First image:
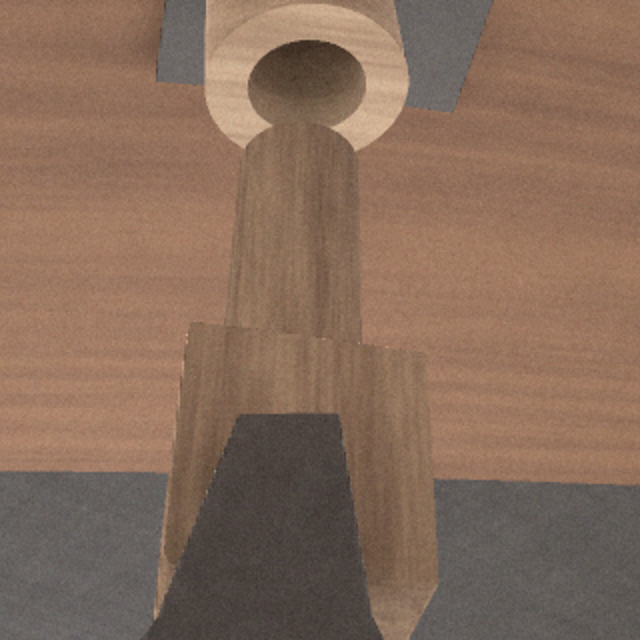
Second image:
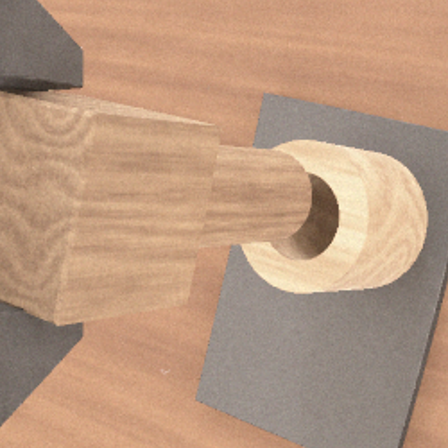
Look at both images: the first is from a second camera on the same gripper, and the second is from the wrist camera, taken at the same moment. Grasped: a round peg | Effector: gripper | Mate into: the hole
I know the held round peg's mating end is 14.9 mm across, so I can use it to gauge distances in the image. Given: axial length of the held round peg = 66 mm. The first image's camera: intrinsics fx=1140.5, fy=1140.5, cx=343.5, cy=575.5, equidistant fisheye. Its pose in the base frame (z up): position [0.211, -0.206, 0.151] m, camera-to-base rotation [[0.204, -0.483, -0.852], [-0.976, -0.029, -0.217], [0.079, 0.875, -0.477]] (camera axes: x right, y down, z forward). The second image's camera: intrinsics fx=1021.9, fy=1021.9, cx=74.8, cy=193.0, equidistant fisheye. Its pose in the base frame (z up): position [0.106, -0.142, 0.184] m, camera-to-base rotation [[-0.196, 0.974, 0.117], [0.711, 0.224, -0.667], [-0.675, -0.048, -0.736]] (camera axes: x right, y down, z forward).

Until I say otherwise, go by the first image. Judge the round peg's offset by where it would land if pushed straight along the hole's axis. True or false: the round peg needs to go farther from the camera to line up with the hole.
False
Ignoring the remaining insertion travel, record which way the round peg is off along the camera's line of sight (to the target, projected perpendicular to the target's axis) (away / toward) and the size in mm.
Away, 3.0 mm
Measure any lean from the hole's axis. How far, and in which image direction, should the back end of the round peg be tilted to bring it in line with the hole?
4.5° to the right
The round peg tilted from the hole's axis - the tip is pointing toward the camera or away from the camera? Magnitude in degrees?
Away, 2.8 degrees
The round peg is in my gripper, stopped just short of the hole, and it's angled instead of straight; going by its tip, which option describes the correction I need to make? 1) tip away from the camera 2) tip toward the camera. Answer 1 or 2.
2
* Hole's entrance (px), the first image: (307,87)
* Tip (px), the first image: (299,168)
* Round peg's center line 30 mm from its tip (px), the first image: (292,342)
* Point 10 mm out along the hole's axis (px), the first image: (311,134)
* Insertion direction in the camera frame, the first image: [-0.08, -0.88, 0.48]
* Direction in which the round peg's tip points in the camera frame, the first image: [0.00, -0.86, 0.52]
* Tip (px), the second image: (270,195)
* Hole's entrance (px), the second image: (300,216)
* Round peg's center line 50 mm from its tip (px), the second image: (82,196)
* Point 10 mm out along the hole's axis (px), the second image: (270,214)
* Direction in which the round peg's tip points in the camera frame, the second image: [0.62, 0.00, 0.79]
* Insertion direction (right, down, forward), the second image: [0.68, 0.05, 0.74]
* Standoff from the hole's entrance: 13.0 mm
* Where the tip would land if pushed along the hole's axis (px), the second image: (309,198)
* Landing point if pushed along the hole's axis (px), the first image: (294,106)
